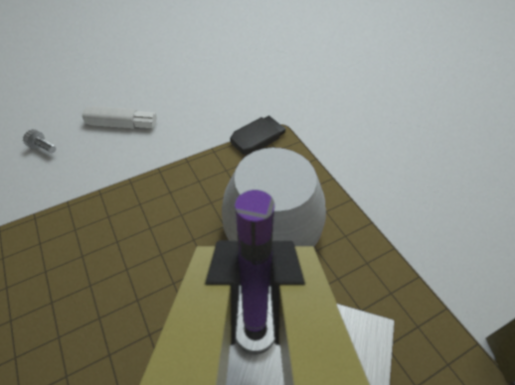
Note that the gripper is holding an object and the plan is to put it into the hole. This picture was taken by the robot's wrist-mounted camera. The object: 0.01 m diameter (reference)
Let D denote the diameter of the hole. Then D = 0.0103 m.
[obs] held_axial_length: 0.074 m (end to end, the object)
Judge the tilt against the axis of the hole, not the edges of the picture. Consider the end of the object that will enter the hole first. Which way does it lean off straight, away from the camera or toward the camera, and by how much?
Toward the camera, 2°
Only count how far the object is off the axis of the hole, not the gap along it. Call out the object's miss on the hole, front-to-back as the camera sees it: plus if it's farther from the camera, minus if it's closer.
-4 mm
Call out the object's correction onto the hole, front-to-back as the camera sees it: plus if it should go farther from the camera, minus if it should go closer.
+4 mm
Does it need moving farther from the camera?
Yes.
